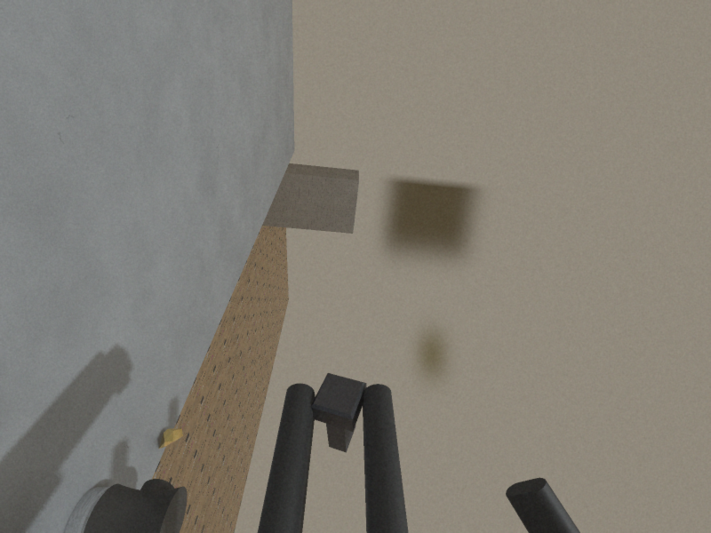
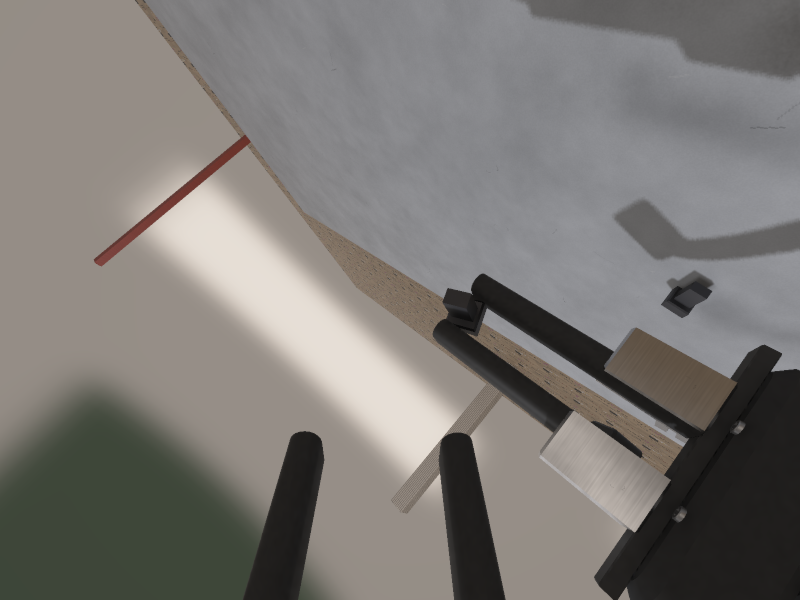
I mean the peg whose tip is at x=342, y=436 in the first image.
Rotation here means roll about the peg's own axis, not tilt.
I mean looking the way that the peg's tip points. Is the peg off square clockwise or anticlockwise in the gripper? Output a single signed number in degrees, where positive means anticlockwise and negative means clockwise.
-20
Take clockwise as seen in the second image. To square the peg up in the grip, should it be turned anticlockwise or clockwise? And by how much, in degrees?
Clockwise, 20 deg
